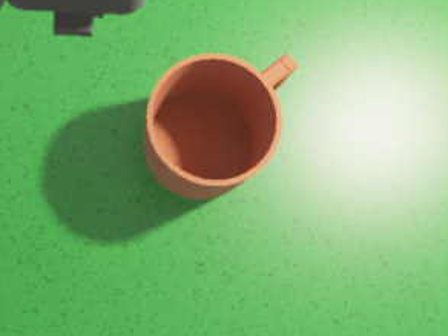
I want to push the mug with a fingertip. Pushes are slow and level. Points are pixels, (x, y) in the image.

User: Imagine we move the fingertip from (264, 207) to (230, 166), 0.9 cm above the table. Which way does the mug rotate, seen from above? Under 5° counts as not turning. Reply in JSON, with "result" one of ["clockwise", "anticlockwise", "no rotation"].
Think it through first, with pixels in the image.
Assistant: In the image, it goes mostly up.
The center of mass is at (211, 128). Projected to the push's height, it's at (206, 135).
The push's line passes through the center of mass.
Pushing up, through the center of mass, slides it with almost no turn.
Answer: {"result": "no rotation"}
